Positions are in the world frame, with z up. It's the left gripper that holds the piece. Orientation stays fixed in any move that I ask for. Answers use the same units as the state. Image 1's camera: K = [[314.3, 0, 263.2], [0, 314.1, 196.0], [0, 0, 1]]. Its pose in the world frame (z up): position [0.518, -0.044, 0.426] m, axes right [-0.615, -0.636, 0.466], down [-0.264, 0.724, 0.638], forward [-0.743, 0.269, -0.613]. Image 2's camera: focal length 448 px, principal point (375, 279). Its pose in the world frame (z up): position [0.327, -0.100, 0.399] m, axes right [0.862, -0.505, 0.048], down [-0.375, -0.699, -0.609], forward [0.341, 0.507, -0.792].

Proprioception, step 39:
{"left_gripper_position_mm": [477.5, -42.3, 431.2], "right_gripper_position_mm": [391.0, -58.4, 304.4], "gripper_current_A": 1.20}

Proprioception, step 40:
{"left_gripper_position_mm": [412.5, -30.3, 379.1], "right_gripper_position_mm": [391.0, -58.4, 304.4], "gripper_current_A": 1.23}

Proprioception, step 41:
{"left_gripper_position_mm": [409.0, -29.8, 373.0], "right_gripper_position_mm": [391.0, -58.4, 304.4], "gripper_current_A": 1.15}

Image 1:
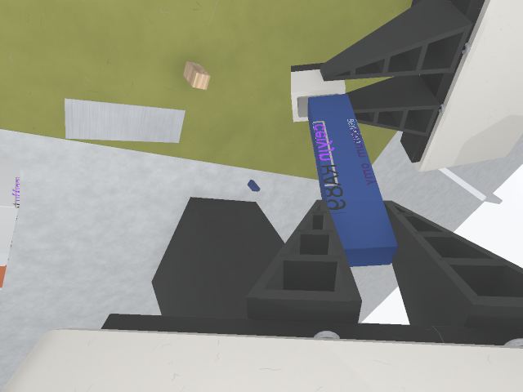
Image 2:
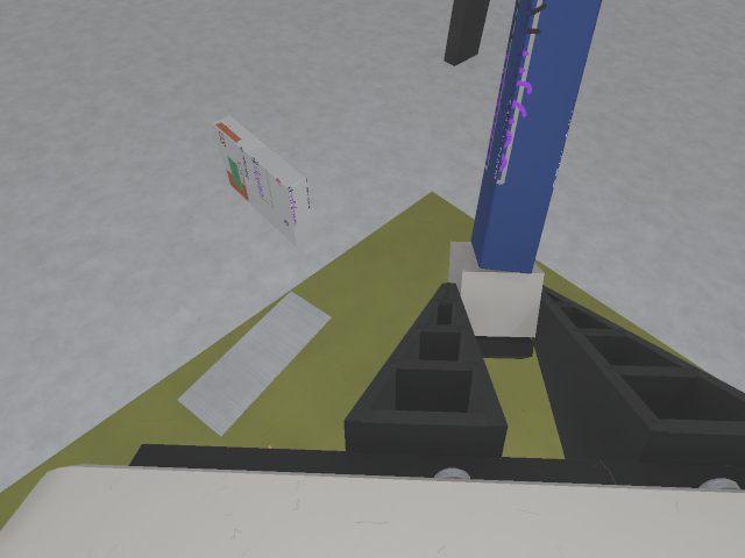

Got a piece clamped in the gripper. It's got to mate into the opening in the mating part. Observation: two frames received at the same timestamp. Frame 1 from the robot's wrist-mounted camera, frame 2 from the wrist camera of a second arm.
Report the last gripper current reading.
1.15 A
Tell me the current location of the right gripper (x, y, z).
[391.0, -58.4, 304.4]
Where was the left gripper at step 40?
[412.5, -30.3, 379.1]
